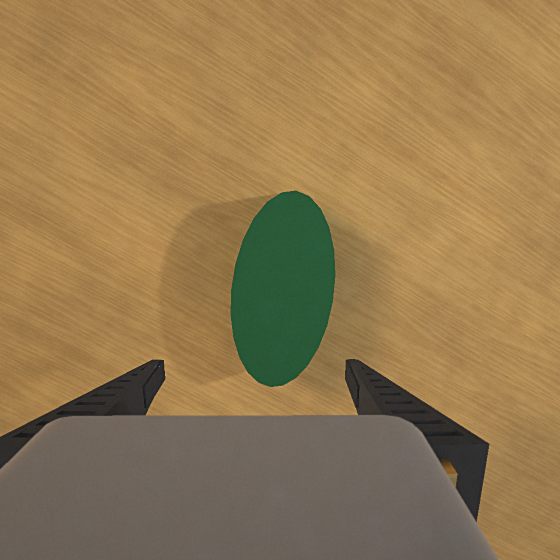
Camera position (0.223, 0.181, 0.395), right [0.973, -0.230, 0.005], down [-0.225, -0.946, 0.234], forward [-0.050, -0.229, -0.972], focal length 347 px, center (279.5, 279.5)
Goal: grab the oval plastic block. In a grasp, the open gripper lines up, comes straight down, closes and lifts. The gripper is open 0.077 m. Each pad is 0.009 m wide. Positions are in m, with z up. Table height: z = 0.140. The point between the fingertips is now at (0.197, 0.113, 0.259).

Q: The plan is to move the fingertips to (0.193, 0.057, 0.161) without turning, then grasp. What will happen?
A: It slips out as the fingers close.
